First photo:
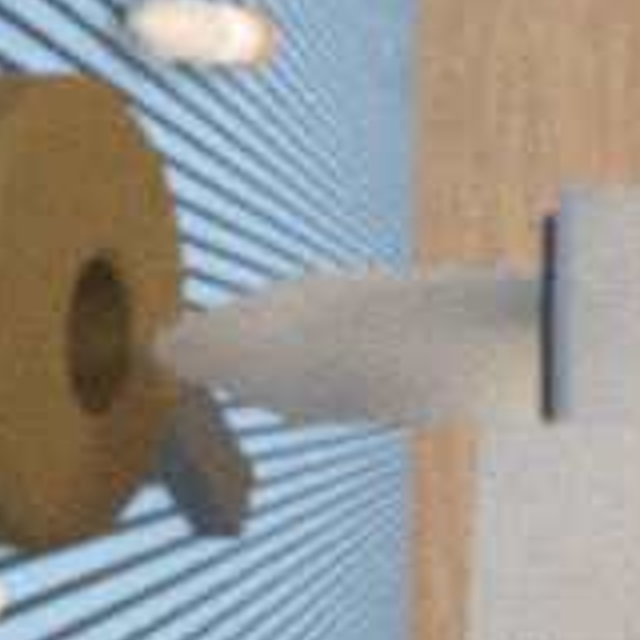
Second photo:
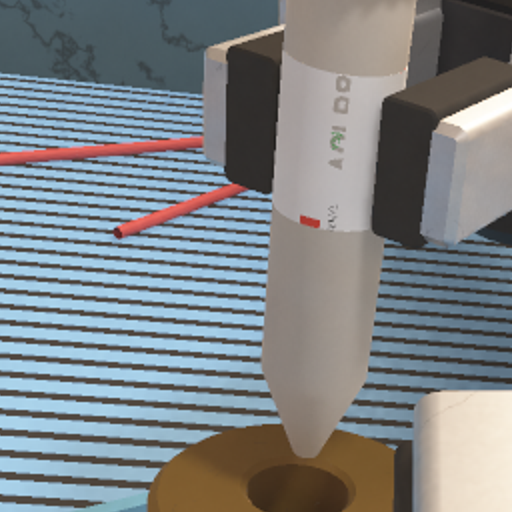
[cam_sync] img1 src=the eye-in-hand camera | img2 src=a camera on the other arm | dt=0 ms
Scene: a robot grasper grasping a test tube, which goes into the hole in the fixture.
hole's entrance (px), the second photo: x=298, y=487
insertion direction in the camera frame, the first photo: [-1.00, 0.00, 0.00]
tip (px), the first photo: x=162, y=348
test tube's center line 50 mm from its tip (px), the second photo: x=331, y=194

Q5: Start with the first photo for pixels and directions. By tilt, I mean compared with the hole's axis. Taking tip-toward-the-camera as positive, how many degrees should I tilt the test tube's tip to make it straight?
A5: 2 degrees

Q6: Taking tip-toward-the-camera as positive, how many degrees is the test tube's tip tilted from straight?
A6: -2 degrees
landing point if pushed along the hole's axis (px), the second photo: x=303, y=483
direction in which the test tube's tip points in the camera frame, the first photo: [-1.00, 0.01, 0.03]

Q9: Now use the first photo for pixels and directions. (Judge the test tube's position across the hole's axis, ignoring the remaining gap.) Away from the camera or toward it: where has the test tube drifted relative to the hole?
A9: Toward it
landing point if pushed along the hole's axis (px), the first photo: x=104, y=348
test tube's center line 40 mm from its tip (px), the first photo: x=482, y=345
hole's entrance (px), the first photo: x=108, y=337
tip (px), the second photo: x=305, y=451

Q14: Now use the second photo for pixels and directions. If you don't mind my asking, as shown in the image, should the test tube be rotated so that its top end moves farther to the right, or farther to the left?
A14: Its top end should move 2° farther to the left.

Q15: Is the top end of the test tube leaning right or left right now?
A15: Right
